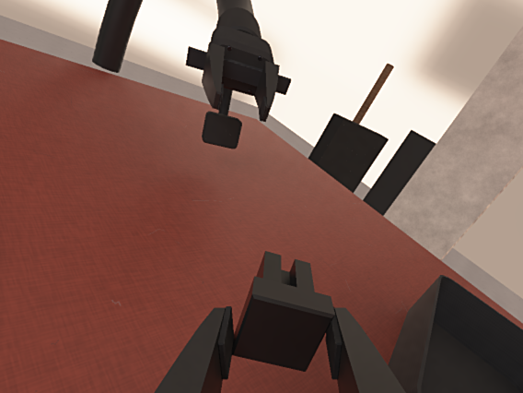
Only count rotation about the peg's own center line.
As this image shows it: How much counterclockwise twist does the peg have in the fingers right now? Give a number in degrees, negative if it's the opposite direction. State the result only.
-18
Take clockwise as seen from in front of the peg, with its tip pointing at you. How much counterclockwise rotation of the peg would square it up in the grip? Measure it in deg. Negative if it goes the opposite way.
-18
